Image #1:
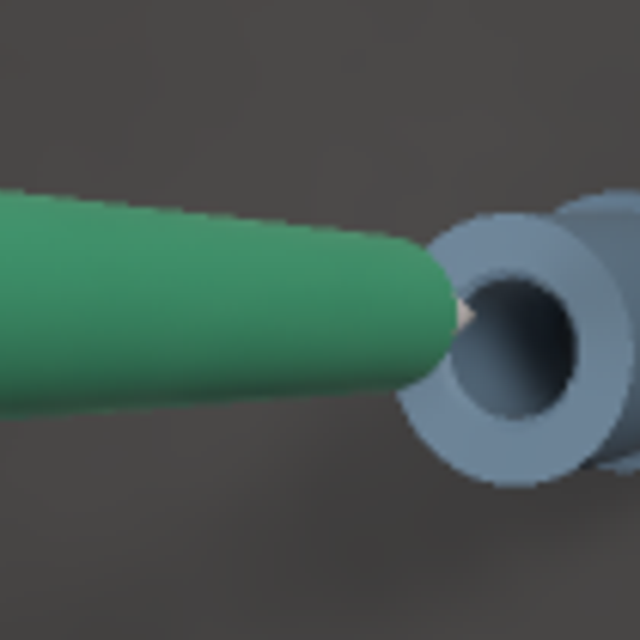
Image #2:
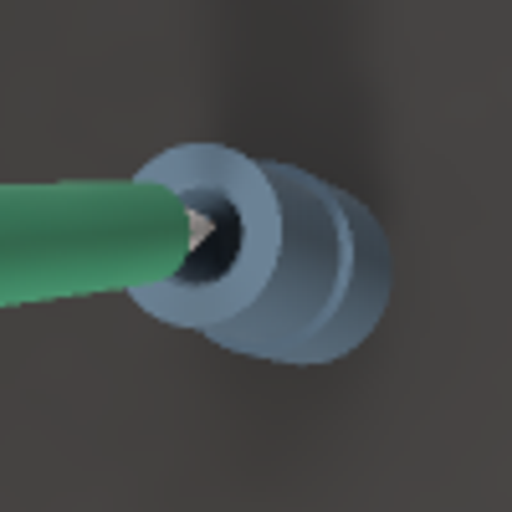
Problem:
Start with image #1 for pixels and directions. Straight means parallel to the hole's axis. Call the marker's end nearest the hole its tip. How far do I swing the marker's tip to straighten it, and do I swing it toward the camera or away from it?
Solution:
10°, toward the camera
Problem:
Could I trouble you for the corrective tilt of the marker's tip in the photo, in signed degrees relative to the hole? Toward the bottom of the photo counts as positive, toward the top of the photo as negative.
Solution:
-2°
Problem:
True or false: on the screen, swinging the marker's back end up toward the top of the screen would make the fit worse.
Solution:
True
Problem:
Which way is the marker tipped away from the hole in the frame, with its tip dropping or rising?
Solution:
dropping
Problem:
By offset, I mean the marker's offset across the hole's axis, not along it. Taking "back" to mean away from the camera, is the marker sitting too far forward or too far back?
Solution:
too far back
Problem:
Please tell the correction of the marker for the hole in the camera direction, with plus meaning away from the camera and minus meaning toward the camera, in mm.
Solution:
-1.6 mm
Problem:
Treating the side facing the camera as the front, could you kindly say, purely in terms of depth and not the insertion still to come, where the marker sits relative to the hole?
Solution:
Behind it
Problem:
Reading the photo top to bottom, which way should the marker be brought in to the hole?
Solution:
Toward the bottom
